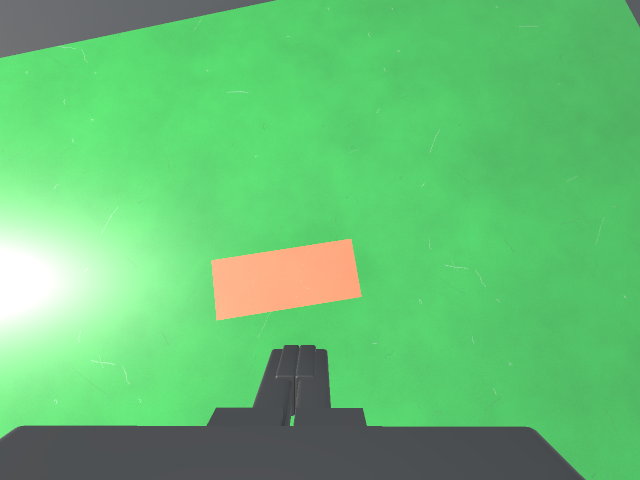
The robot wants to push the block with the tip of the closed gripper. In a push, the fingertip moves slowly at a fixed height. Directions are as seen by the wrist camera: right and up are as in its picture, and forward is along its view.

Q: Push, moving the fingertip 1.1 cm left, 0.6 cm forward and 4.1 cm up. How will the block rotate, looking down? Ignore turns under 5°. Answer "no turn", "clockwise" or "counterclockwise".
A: clockwise

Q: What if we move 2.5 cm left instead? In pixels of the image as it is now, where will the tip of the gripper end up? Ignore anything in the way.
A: (254, 361)
